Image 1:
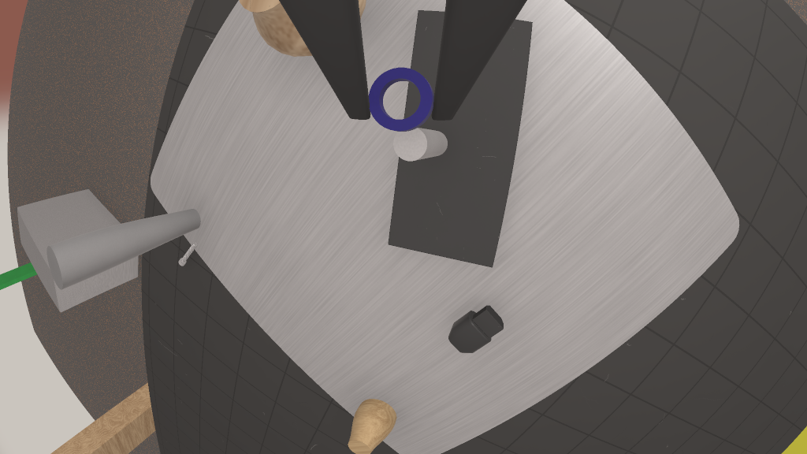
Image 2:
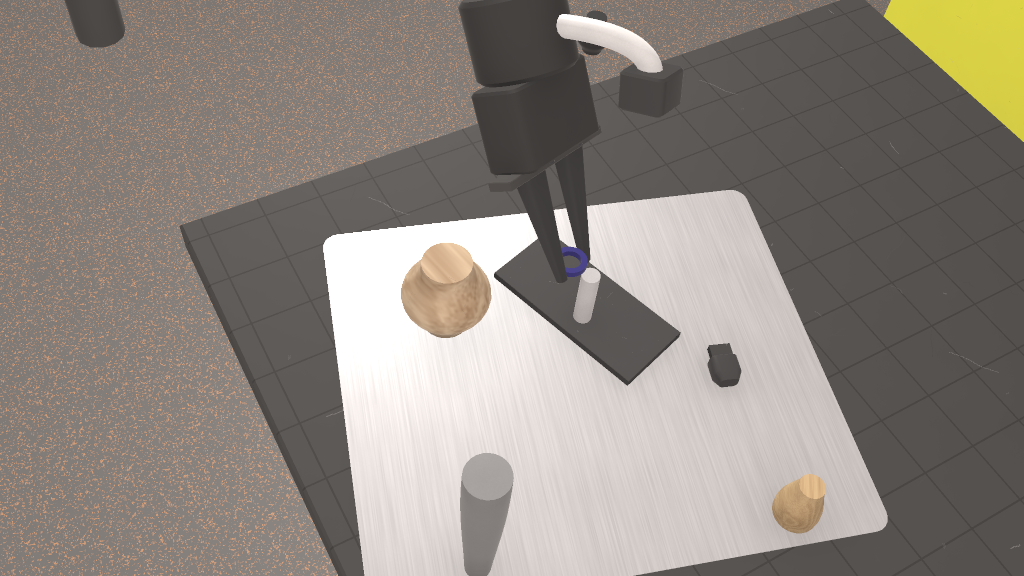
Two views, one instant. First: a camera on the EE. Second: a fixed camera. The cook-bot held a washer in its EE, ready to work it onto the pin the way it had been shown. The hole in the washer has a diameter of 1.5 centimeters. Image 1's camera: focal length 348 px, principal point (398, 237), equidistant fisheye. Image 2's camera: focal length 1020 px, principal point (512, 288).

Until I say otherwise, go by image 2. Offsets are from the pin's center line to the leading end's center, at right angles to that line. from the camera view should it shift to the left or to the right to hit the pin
to the right

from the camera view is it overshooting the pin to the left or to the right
to the left

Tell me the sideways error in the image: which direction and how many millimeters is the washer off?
Left, 16 mm

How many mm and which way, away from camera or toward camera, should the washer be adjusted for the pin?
5 mm toward the camera.
